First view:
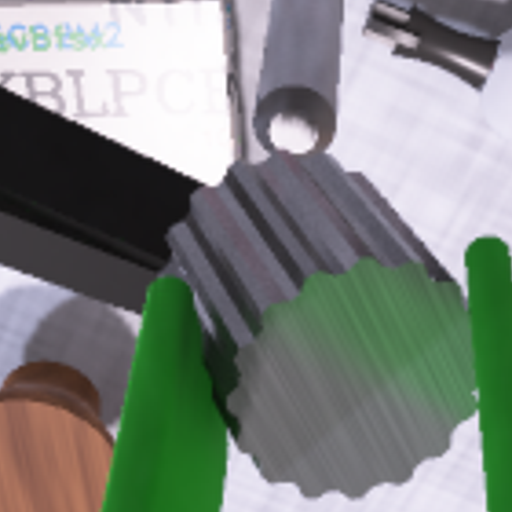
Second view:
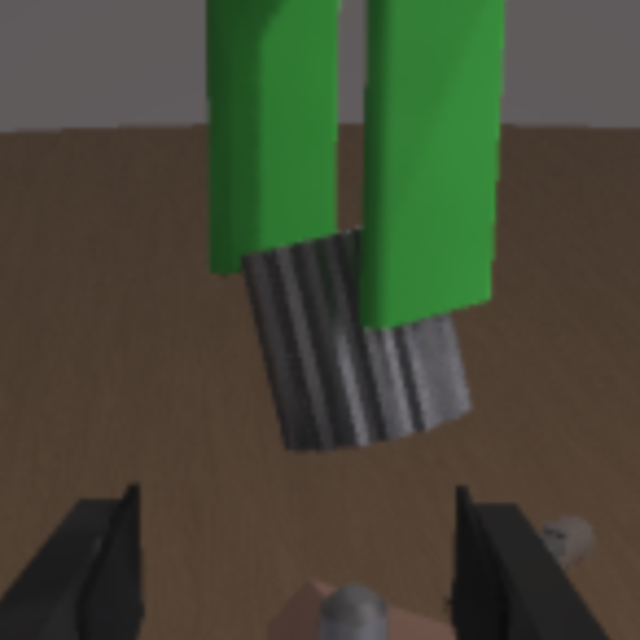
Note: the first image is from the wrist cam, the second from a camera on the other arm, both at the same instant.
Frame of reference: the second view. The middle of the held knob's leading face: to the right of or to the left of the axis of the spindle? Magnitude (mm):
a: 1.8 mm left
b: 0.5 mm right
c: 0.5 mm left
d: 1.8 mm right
d
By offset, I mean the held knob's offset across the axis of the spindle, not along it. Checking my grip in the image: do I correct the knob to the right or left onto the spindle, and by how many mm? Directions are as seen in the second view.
Left, 1.8 mm
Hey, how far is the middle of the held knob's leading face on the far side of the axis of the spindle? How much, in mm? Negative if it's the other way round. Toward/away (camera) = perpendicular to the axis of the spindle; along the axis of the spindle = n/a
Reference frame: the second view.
+1.0
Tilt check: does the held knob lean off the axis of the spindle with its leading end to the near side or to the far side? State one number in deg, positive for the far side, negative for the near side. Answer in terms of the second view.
-14
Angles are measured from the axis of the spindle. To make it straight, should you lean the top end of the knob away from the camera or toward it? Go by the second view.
toward
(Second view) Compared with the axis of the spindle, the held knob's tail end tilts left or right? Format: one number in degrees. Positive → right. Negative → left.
-15
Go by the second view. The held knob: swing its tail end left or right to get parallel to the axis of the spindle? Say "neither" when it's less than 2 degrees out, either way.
Right
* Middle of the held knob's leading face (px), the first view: (279, 263)
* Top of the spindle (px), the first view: (293, 132)
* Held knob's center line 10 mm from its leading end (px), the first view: (319, 322)
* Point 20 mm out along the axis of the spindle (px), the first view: (281, 250)
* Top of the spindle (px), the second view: (354, 595)
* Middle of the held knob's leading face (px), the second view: (378, 426)
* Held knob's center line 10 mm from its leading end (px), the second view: (355, 326)
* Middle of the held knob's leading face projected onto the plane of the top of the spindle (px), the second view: (371, 590)
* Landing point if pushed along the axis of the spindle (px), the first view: (291, 154)
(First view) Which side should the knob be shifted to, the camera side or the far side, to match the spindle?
The camera side, 2.1 mm.
